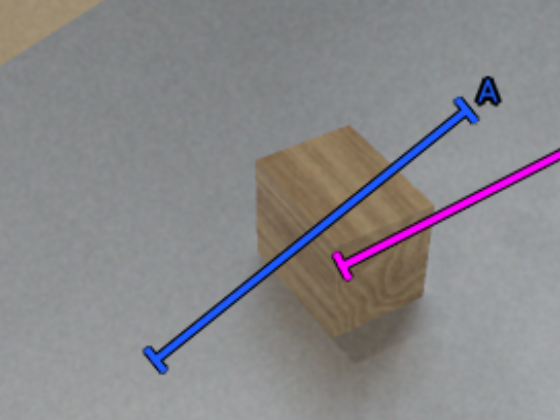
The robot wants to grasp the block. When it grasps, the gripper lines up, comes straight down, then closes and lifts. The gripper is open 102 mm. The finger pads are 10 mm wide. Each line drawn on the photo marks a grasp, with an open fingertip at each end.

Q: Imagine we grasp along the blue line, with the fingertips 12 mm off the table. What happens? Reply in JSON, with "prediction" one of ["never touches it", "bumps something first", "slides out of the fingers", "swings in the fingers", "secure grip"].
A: {"prediction": "secure grip"}
